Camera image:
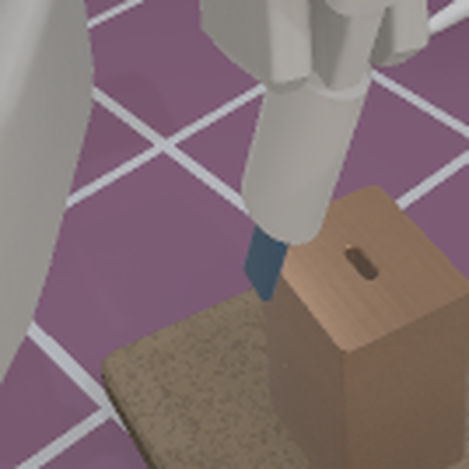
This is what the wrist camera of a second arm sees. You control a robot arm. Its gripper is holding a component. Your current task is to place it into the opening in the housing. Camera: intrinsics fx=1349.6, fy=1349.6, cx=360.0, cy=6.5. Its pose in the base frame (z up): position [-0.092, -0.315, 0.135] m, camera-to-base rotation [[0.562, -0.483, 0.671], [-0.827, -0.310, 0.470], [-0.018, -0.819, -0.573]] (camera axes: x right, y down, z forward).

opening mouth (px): (361, 262)
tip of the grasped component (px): (257, 283)
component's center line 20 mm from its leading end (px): (293, 165)
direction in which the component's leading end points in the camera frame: [-0.21, 0.67, 0.71]
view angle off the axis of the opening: 44°
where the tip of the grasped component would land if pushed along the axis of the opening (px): (259, 308)

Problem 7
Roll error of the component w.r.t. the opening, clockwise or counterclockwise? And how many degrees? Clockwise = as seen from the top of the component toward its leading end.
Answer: 2° counterclockwise

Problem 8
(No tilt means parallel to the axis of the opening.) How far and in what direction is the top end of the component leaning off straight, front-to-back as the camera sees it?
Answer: 13° toward the camera

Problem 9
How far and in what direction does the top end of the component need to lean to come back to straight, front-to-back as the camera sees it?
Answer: 13° away from the camera

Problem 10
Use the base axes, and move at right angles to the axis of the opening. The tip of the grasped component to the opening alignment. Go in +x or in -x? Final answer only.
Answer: +x

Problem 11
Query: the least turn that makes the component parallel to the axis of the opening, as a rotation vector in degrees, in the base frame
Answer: [-18, 2, 0]

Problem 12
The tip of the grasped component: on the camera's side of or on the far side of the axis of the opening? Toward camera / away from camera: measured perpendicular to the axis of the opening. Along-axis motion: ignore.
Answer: camera's side

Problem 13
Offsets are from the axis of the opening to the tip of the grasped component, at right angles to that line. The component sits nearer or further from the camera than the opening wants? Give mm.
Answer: Nearer, 5.5 mm.

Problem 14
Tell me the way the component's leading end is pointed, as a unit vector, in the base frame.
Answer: [0.04, 0.30, -0.95]
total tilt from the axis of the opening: 18°
